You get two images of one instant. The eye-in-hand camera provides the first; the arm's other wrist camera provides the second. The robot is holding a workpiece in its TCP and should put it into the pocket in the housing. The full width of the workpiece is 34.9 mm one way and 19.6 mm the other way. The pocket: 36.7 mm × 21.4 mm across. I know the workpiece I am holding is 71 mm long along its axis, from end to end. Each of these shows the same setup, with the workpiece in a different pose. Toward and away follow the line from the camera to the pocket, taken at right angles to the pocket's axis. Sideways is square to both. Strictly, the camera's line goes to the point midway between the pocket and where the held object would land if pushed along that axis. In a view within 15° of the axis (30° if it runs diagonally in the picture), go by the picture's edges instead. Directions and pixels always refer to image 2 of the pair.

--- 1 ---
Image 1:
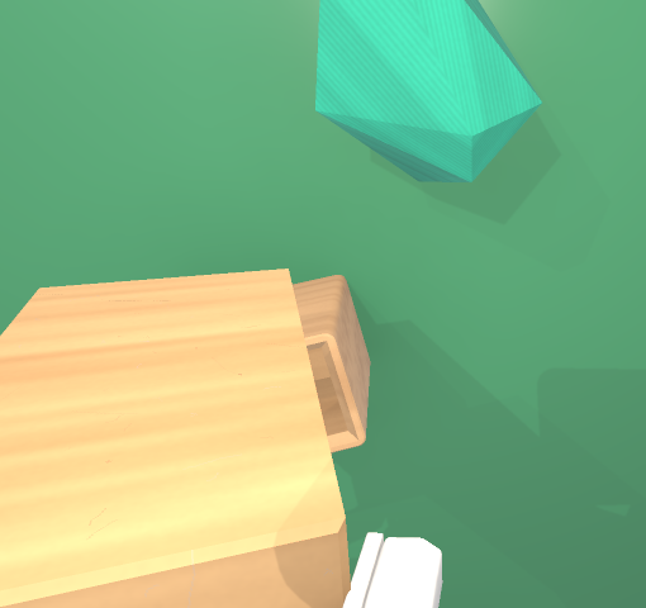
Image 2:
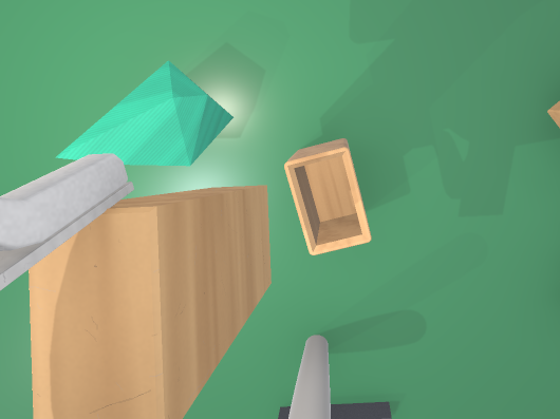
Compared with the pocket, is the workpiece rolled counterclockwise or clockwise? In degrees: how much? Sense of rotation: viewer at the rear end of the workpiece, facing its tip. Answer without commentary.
Clockwise, 11.8 deg

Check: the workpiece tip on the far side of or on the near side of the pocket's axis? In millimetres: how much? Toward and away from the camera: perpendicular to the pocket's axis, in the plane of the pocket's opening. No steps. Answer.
Far side, 16.2 mm

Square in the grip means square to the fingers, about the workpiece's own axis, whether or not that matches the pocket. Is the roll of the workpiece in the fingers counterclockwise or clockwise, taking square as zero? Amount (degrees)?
Counterclockwise, 0.2 deg

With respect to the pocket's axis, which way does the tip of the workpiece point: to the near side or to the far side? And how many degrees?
Far side, 9.6 deg

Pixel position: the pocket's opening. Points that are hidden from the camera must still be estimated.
(328,203)

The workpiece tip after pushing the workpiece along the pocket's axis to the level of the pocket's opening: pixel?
(259,212)

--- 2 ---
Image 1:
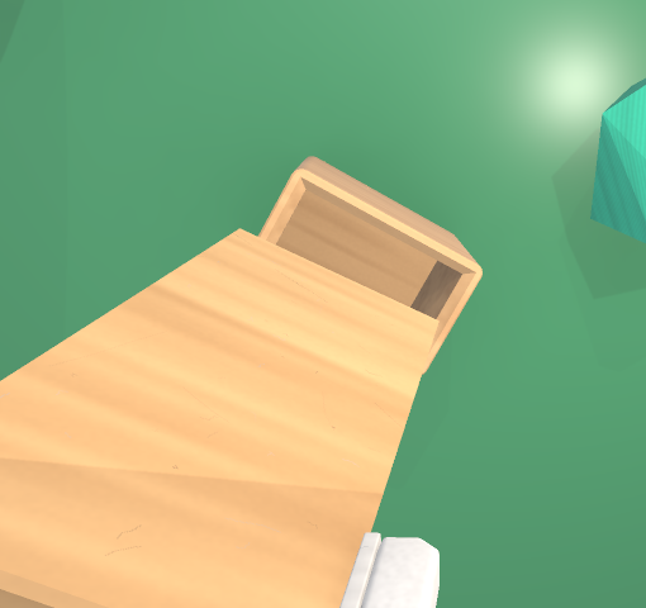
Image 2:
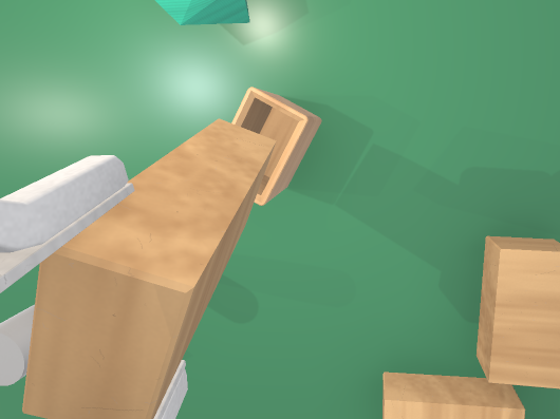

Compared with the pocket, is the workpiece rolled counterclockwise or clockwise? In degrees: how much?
Counterclockwise, 5.0 deg

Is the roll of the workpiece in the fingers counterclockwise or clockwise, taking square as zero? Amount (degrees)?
Clockwise, 25.4 deg

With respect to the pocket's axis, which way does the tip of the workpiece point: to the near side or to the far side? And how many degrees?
Far side, 1.8 deg

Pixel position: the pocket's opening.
(256,147)

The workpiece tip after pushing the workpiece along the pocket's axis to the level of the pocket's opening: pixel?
(259,164)

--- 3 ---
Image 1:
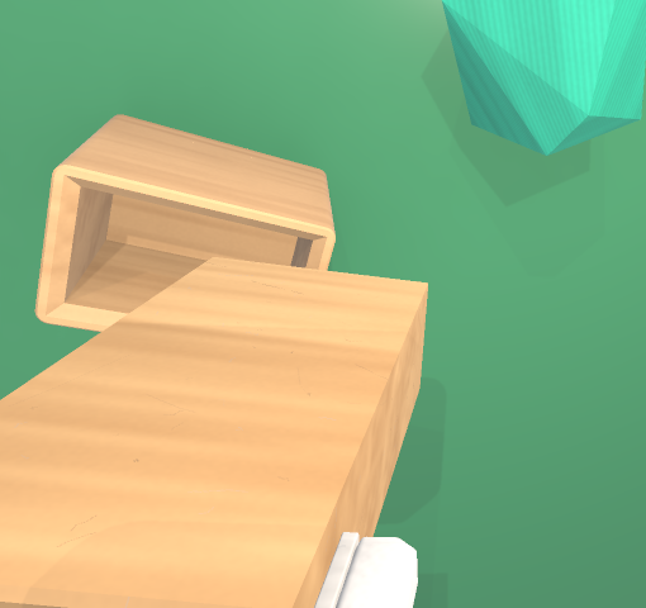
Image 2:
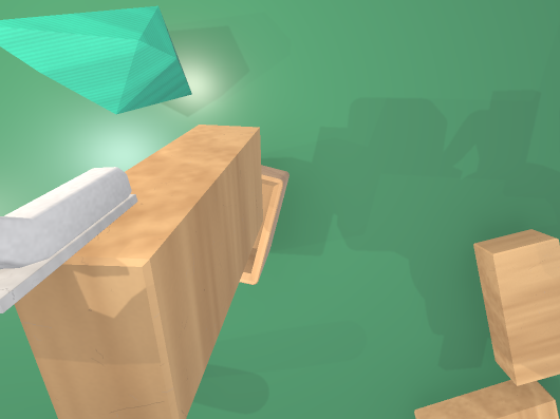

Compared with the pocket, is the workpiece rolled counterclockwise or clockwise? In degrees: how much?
Counterclockwise, 13.0 deg

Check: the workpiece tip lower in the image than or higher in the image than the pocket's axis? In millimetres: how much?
Higher, 21.3 mm

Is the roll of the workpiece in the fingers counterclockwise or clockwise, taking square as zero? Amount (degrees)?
Clockwise, 5.5 deg

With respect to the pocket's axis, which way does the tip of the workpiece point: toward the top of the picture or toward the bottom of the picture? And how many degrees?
Up, 17.6 deg

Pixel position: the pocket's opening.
(234,225)

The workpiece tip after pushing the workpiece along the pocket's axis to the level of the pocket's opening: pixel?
(242,171)

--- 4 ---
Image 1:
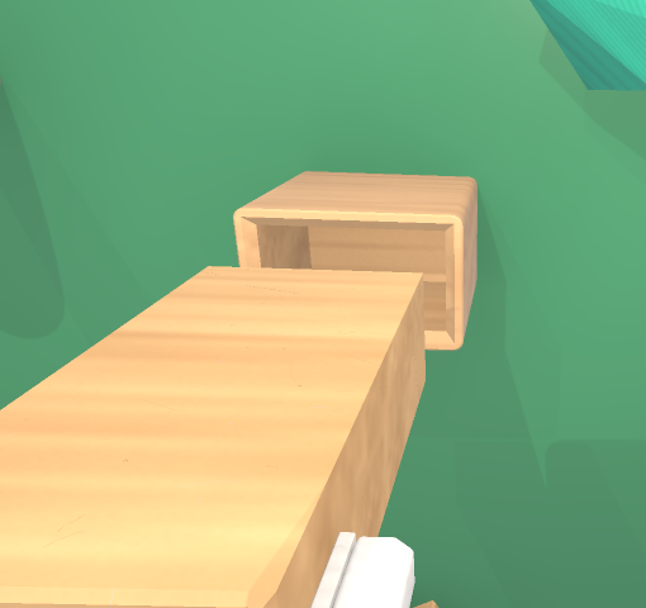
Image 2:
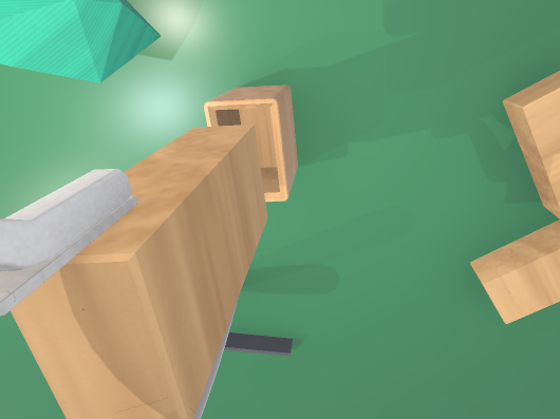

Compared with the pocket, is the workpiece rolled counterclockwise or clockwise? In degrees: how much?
0.0 deg

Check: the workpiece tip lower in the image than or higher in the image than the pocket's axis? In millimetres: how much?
0.0 mm

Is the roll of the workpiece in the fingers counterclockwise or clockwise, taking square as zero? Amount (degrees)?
0.0 deg

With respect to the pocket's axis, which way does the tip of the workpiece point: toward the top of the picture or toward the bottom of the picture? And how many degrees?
0.0 deg

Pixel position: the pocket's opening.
(248,154)

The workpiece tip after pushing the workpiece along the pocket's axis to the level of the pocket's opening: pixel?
(248,154)

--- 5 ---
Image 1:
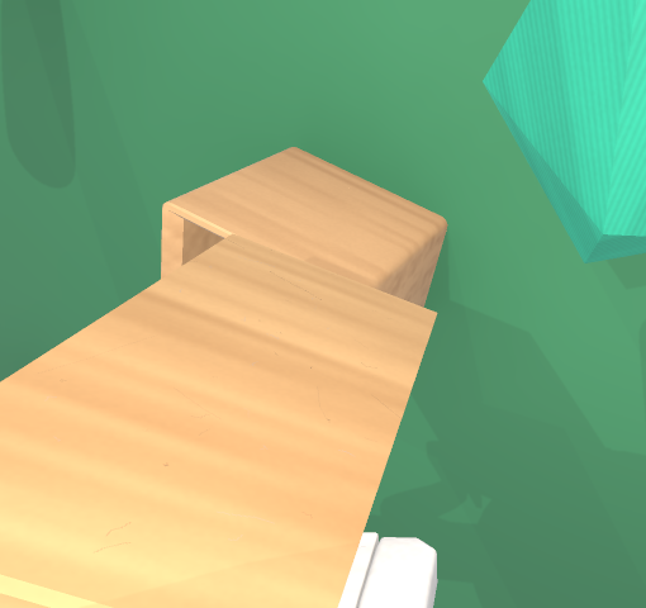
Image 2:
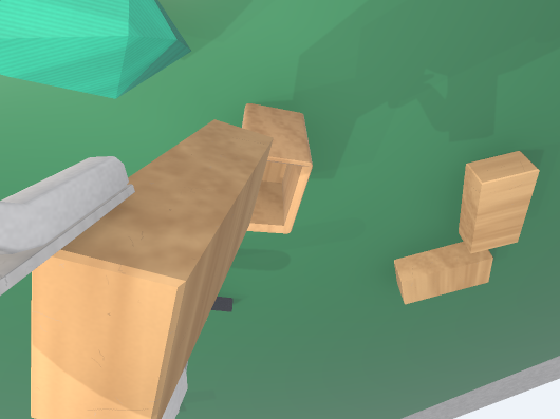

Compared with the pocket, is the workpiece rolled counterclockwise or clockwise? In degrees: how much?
Clockwise, 2.6 deg

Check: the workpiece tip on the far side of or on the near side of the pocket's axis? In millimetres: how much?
Near side, 23.5 mm

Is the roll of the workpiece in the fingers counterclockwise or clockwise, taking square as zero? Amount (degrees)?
Clockwise, 21.2 deg

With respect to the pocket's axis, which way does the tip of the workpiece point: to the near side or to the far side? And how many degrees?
Far side, 16.3 deg

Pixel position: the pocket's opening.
(268,198)

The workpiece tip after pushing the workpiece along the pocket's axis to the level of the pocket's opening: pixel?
(236,152)

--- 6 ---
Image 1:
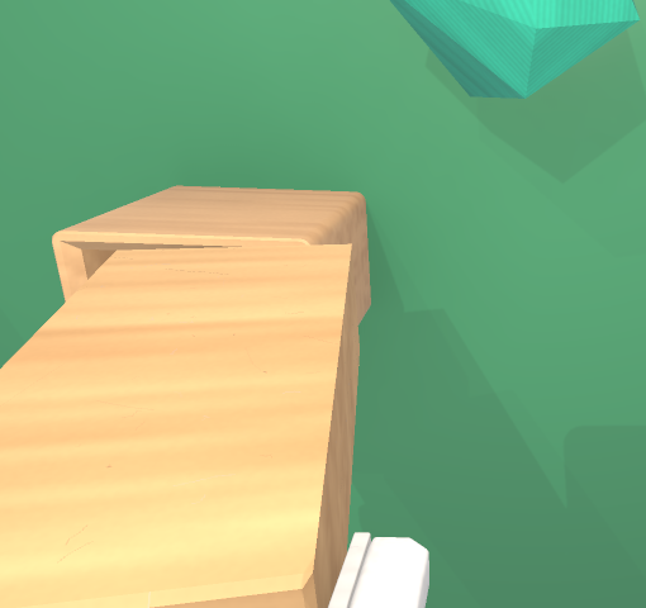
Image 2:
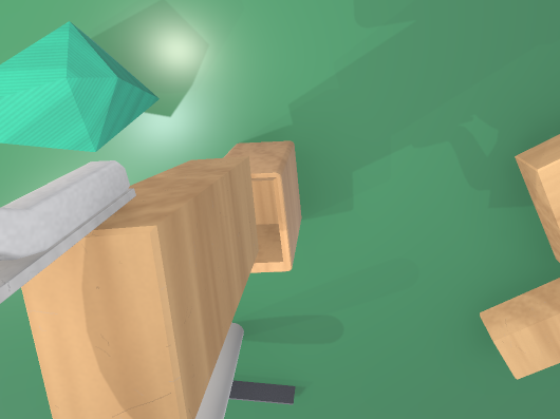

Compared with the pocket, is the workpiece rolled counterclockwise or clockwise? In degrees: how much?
0.0 deg

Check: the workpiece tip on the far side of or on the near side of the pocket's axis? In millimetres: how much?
Near side, 7.7 mm

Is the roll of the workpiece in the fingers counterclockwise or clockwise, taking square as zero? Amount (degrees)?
Clockwise, 0.4 deg

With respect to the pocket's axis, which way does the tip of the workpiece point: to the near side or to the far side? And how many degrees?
Far side, 11.8 deg

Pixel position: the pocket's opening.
(250,227)

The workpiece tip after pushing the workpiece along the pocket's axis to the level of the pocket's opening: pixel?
(231,198)
